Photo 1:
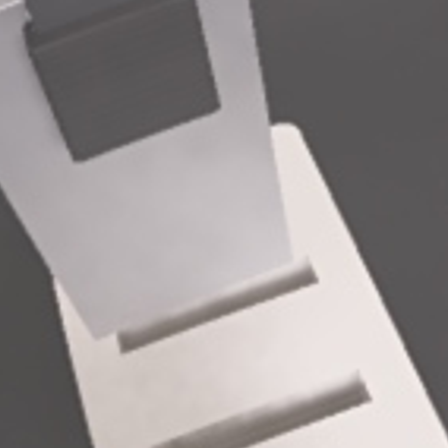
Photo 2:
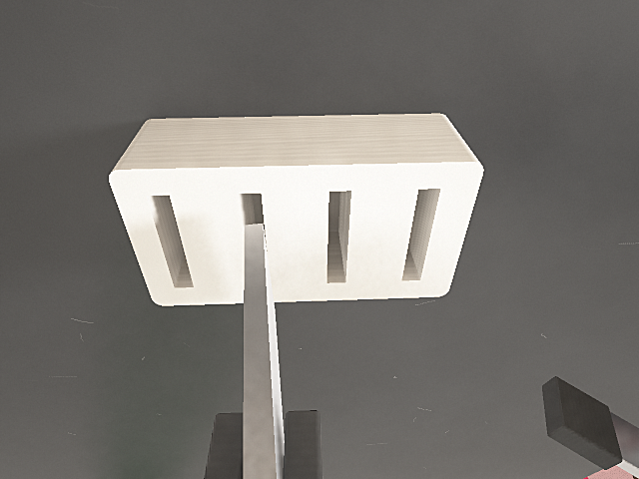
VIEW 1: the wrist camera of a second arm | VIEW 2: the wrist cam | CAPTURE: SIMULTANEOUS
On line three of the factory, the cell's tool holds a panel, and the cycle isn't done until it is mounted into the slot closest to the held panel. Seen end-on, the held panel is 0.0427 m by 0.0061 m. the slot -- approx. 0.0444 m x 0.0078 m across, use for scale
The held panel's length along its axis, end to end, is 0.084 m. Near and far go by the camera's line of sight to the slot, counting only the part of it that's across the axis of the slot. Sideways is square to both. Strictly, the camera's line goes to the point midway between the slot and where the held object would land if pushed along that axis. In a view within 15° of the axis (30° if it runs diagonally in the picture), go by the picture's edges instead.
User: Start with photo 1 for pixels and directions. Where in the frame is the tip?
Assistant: [189, 289]

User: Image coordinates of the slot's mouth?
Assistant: [215, 304]

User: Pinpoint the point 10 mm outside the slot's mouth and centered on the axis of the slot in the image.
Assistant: [205, 276]

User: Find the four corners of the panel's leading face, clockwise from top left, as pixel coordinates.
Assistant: [87, 317], [283, 239], [294, 262], [95, 341]

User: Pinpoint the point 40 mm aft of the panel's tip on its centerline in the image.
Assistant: [143, 167]

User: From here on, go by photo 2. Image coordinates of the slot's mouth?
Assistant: [255, 243]

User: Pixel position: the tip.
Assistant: [260, 270]

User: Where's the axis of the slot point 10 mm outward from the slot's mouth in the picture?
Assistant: [253, 261]

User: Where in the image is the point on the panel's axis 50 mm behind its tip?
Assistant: [266, 402]

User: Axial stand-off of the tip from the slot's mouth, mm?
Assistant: 10.7 mm

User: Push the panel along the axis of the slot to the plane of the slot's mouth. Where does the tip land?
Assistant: [262, 251]

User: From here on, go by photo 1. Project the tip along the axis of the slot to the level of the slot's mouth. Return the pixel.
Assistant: [200, 318]

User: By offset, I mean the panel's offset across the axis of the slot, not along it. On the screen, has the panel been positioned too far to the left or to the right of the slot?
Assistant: It has been positioned too far to the left.

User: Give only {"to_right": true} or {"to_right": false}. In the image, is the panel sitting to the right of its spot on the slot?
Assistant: {"to_right": false}

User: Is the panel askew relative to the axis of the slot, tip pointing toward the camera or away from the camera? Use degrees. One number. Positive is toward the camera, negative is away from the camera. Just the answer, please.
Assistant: -5.0

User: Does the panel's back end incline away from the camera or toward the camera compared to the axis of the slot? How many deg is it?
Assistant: Toward, 5.0°

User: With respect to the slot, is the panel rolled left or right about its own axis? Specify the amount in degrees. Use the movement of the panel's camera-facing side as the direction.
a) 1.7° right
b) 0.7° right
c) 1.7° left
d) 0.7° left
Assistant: a

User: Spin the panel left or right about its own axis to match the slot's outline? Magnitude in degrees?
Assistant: Left, 1.7°

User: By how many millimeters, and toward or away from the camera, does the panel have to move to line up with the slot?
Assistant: 2.2 mm away from the camera.

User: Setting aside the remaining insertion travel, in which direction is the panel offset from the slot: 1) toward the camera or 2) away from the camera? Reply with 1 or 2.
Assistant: 1
